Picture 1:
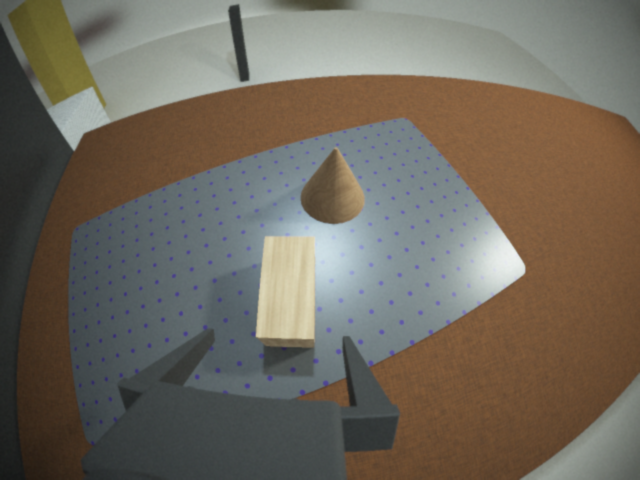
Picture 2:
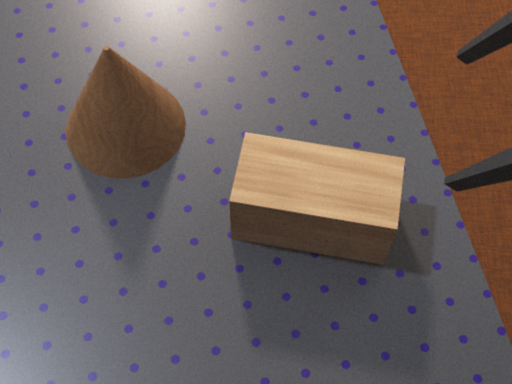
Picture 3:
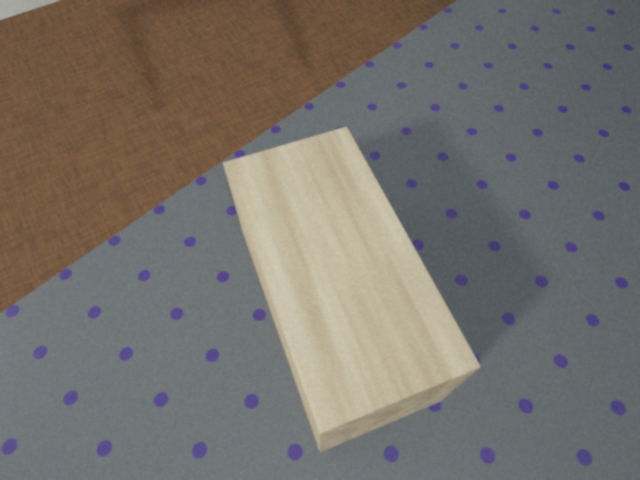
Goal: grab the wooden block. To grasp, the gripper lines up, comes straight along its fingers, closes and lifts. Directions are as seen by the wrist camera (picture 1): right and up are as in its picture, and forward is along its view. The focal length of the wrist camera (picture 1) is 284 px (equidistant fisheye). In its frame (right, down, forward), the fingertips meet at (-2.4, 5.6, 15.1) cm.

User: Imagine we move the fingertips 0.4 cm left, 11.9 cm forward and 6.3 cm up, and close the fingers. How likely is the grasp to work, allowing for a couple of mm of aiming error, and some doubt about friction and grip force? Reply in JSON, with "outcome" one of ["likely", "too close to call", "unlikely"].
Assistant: {"outcome": "unlikely"}

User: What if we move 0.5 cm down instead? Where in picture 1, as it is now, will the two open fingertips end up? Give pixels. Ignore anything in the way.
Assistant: (215, 342) and (342, 350)

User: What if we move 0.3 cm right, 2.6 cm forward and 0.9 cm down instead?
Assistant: (233, 336) and (344, 341)

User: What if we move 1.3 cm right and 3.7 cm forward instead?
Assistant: (250, 319) and (356, 322)

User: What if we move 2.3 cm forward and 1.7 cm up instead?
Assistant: (225, 298) and (340, 302)

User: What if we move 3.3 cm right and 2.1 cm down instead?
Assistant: (270, 371) and (396, 371)

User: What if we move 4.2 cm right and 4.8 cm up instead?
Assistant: (283, 253) and (417, 255)

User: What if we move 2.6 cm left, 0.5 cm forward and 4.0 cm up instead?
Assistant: (175, 264) and (295, 269)

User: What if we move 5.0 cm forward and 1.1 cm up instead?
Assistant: (237, 299) and (337, 302)
